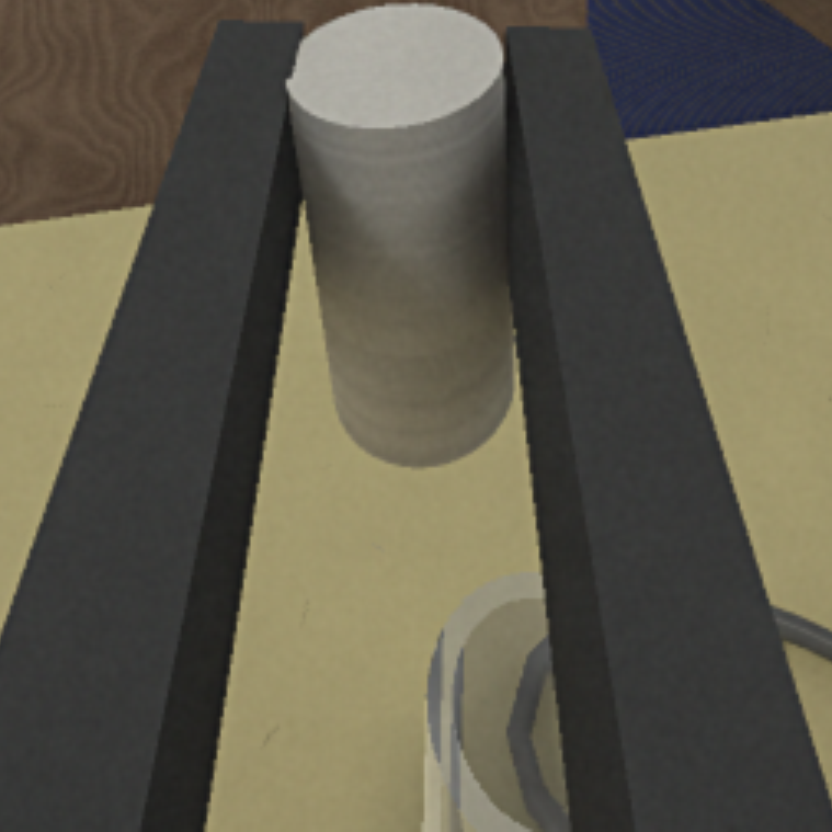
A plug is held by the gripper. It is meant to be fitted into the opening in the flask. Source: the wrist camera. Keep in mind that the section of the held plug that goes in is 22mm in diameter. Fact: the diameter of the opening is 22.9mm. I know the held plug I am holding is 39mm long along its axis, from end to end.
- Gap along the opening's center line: 43.3 mm
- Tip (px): (423, 375)
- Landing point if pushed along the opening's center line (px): (416, 711)
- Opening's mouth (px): (547, 705)
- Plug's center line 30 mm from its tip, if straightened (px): (429, 125)
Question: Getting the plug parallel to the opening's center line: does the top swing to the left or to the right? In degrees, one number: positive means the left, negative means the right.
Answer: -6
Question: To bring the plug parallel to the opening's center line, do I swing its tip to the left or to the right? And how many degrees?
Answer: Left, 6°
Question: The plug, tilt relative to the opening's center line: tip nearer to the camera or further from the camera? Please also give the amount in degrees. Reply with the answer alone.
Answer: Further, 3°
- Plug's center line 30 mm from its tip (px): (401, 133)
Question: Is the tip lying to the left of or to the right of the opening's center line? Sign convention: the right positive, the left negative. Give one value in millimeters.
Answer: -15.5
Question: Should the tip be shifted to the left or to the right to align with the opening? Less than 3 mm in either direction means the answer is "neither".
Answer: Right
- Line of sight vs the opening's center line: 36°
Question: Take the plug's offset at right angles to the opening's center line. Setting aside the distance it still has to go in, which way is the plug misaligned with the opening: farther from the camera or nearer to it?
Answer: Nearer
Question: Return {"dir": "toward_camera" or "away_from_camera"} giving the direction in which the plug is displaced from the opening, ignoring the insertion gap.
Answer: {"dir": "toward_camera"}
